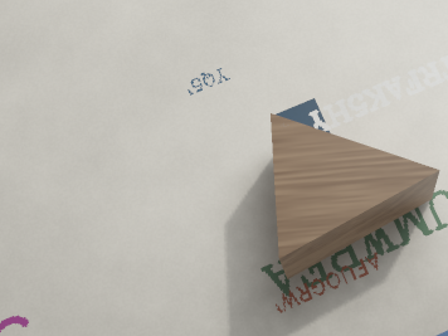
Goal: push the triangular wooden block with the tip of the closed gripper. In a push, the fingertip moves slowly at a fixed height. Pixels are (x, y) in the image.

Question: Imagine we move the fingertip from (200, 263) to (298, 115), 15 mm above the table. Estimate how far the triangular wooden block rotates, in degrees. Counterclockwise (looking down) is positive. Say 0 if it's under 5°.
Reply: -27
